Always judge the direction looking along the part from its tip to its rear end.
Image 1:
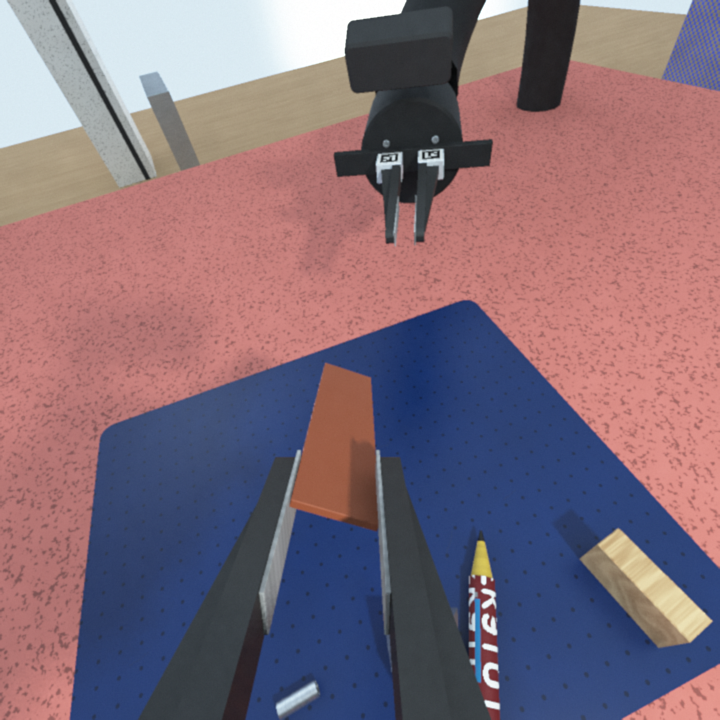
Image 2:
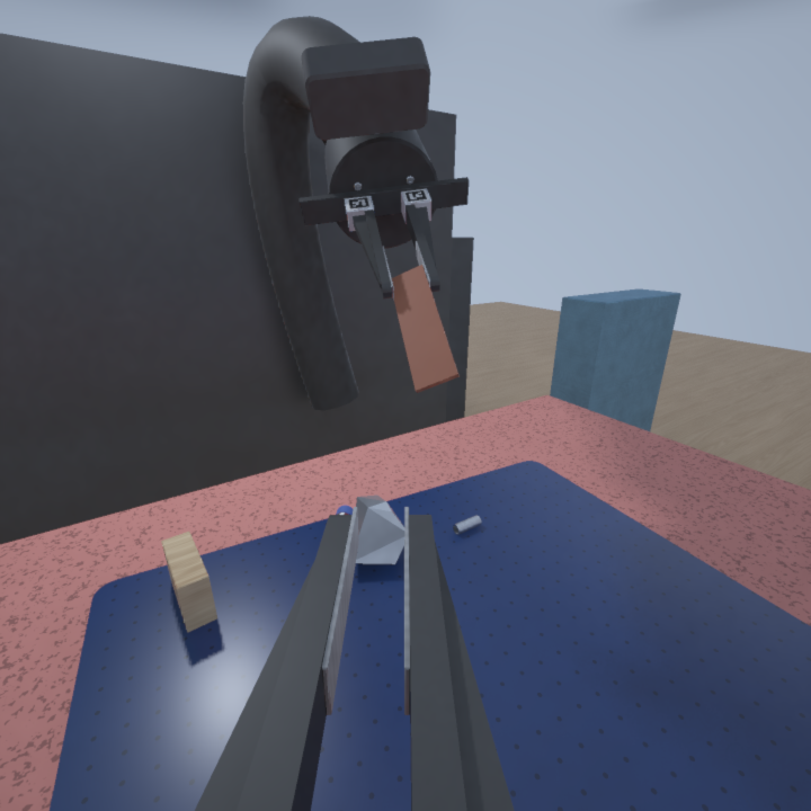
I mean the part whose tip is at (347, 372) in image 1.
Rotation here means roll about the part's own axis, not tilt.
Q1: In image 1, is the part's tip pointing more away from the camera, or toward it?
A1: away

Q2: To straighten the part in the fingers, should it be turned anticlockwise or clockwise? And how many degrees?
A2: 20° clockwise
